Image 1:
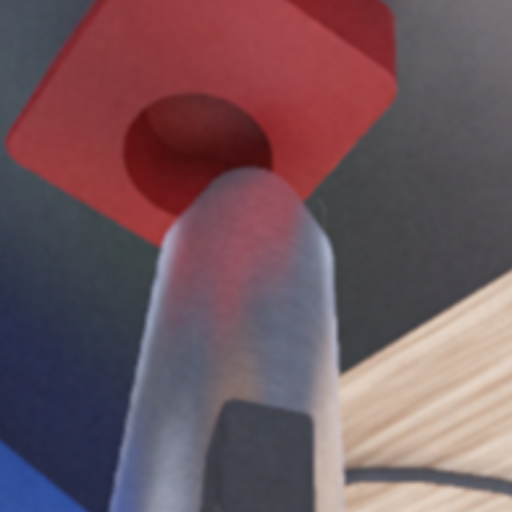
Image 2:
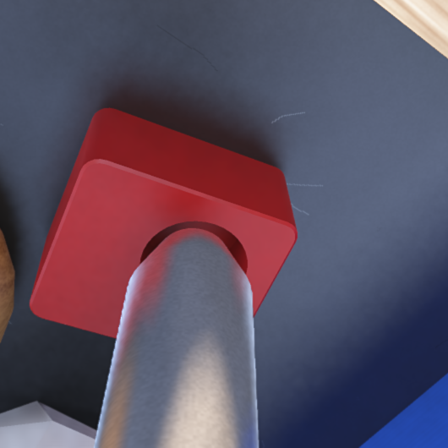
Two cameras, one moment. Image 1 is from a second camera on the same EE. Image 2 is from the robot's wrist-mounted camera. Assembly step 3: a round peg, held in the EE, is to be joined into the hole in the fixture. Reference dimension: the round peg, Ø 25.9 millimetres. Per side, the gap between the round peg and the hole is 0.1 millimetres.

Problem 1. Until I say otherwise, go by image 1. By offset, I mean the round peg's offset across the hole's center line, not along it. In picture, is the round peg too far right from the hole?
Yes

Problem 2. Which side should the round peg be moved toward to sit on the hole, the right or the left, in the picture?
left

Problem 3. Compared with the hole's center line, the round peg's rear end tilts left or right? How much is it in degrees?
Right, 4°

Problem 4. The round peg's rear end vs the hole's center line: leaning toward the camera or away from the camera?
Toward

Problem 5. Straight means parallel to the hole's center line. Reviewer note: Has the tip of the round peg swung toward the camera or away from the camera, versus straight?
The tip has swung 3° away from the camera.
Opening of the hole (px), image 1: (197, 159)
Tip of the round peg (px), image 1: (250, 211)
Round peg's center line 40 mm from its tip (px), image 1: (238, 374)
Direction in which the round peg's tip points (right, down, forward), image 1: [-0.05, -0.45, 0.89]
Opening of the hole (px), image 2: (194, 266)
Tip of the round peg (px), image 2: (193, 259)
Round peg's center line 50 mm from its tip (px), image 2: (180, 418)
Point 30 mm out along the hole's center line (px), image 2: (196, 350)
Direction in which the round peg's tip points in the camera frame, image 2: [-0.05, -0.45, 0.89]
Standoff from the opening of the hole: 12.2 mm
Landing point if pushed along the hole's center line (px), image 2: (192, 229)
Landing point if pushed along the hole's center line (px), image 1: (258, 171)
